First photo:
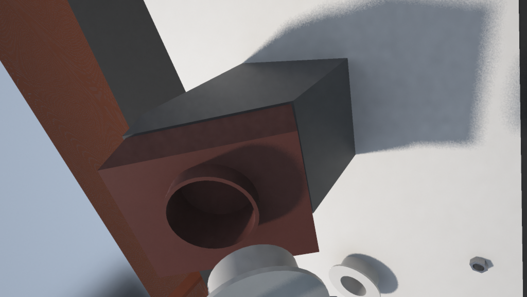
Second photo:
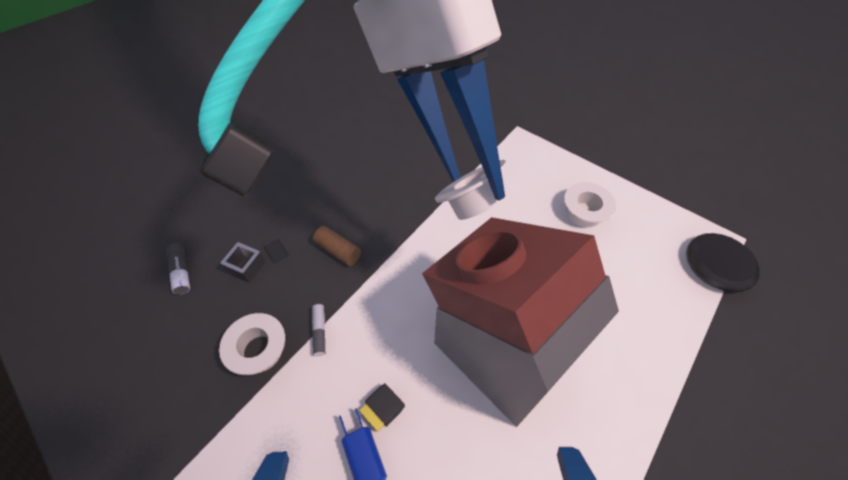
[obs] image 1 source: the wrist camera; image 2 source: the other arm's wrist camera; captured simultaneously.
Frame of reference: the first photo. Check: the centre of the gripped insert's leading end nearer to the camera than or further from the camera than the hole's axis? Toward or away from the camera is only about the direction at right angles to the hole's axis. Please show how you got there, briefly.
The first photo: leading end at (253, 278), hole at (210, 217)
The second photo: leading end at (483, 204), hole at (487, 250)
Let g be the gap along the axis, d the offset away from the first photo's camera, and s the offset to the right in the first photo
s ≈ 21.5 mm
In the first photo it looks 21.5 mm out along the axis: 0.68 g + 0.73 d - 0.08 s = 21.5
In the second photo it looks 8.6 mm across the axis (right is positive): 0.97 d - 0.23 s = 8.6
Solving: g = 19.2 mm, d = 14.0 mm
So: Further
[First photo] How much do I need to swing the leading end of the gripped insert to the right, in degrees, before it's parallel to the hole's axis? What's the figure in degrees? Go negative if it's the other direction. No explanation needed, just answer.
13
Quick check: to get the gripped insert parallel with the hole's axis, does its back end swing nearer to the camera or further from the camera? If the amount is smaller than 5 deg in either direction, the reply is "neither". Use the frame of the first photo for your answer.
neither
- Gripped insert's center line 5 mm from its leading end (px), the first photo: (256, 289)
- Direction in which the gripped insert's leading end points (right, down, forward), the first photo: [-0.23, -0.45, 0.86]
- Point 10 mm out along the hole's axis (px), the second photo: (482, 237)
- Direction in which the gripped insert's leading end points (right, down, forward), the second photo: [0.49, 0.84, 0.22]
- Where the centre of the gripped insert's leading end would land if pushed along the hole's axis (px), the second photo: (492, 228)
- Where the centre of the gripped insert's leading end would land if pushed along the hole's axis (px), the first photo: (254, 243)
